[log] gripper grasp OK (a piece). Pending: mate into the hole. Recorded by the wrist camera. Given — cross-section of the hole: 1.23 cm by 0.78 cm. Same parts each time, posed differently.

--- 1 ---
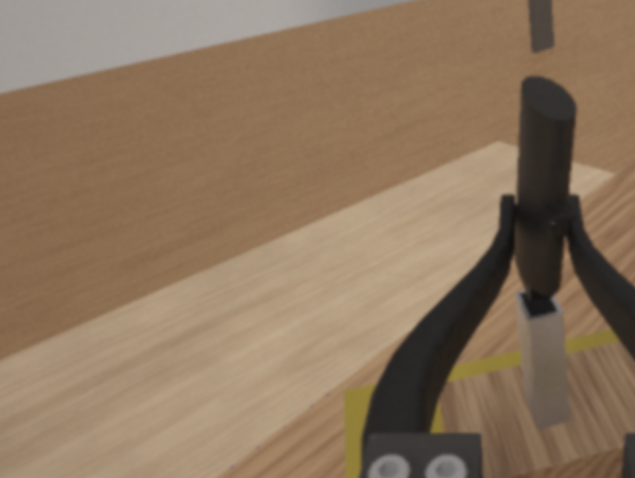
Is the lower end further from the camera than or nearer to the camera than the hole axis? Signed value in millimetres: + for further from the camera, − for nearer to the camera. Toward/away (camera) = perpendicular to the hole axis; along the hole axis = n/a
3.9
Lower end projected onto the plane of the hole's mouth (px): (536,294)

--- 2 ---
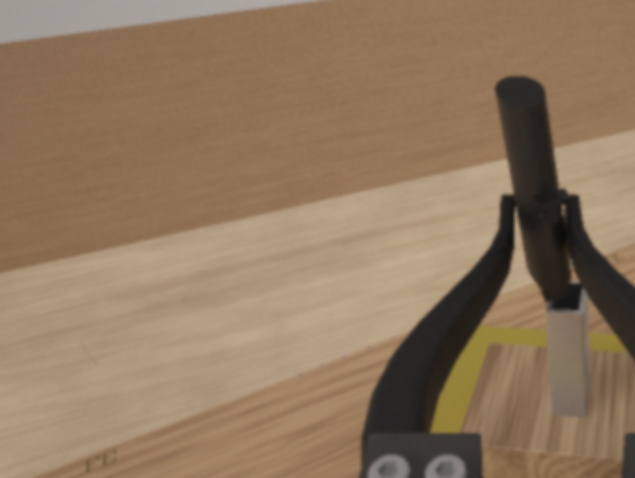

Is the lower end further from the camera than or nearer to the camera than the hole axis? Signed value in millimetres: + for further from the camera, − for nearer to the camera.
0.8
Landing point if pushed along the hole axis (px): (552,295)

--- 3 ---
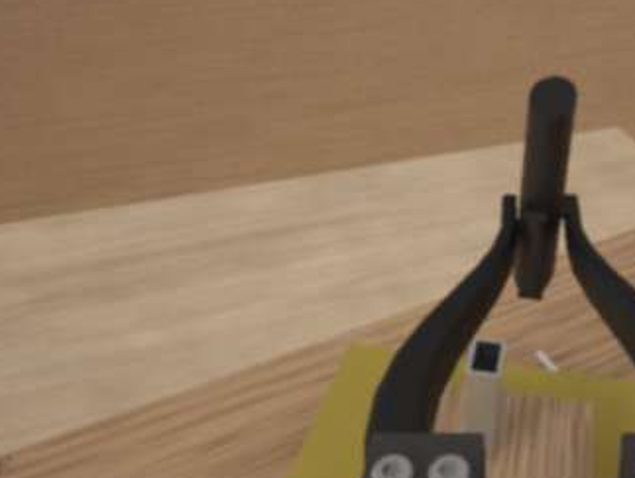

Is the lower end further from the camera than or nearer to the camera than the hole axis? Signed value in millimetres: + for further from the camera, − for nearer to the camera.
0.6
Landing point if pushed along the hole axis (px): (524,358)

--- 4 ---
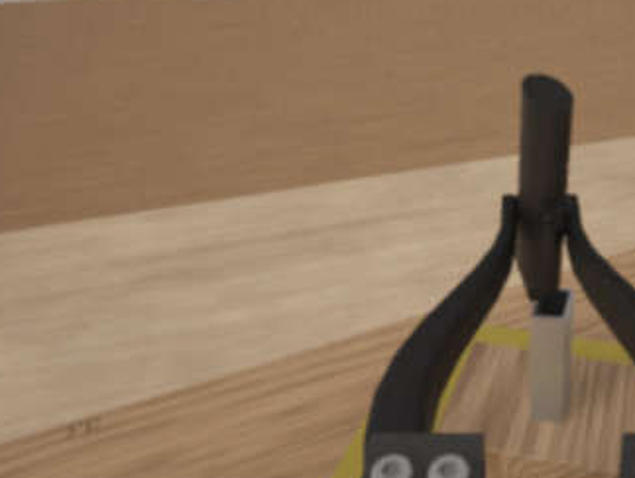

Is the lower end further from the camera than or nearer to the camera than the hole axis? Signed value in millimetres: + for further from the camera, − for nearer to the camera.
1.5
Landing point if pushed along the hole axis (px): (536,298)

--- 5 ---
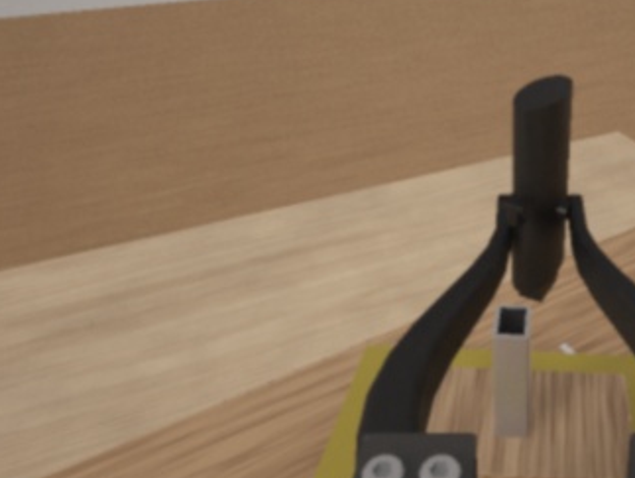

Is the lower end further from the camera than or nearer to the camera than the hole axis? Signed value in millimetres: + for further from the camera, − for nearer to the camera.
-0.3
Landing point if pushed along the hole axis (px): (537,321)

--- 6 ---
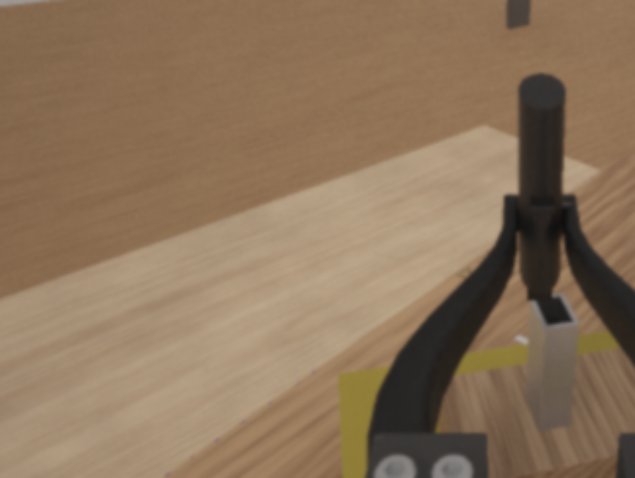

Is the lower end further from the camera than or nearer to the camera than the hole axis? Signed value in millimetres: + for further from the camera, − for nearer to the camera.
-0.5
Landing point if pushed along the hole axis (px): (538,310)

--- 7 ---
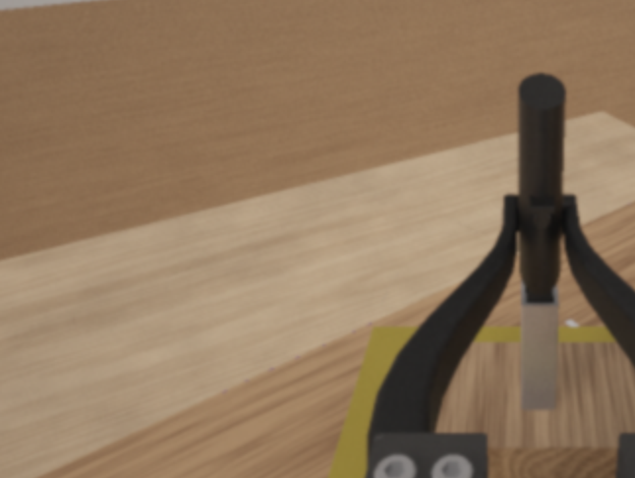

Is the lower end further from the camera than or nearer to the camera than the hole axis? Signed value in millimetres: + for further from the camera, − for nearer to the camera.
0.0
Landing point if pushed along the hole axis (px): (539,289)

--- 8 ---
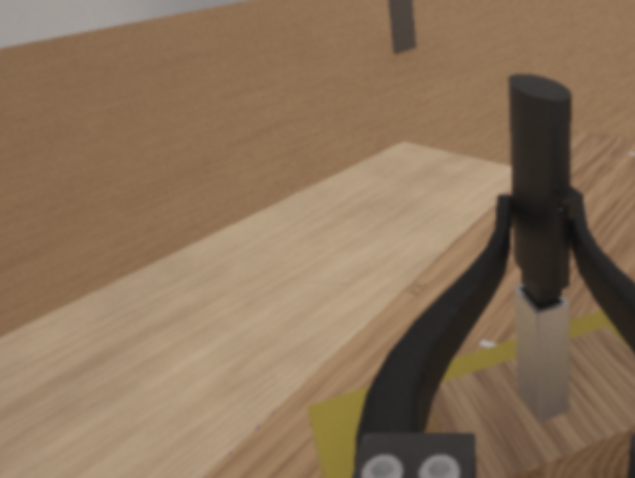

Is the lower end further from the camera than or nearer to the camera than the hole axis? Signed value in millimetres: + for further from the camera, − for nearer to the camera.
0.2
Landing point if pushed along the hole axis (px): (541,294)
